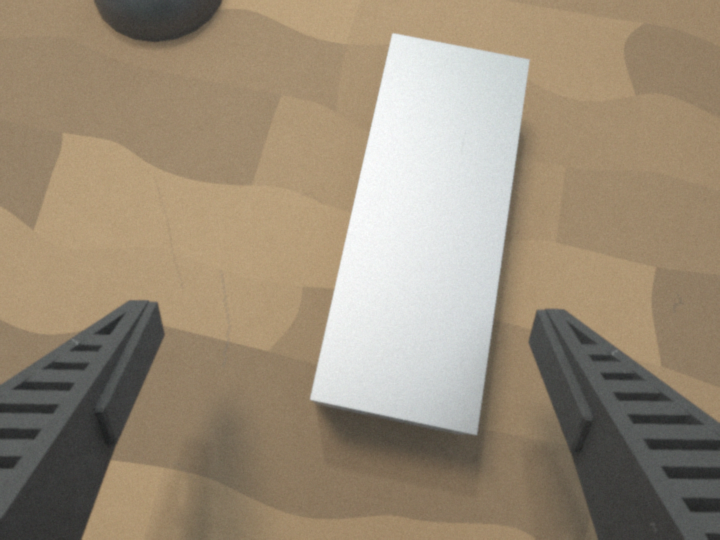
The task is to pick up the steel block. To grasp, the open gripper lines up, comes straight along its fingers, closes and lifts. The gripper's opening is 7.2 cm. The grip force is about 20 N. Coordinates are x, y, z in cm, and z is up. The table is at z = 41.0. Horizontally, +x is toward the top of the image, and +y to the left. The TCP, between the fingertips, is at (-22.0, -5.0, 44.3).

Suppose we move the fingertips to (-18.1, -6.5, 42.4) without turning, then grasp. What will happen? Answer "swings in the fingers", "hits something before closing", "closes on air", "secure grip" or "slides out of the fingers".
secure grip

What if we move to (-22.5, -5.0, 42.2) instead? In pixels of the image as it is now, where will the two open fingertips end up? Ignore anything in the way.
(189, 360) and (503, 366)

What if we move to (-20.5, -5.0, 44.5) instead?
(166, 244) and (528, 252)
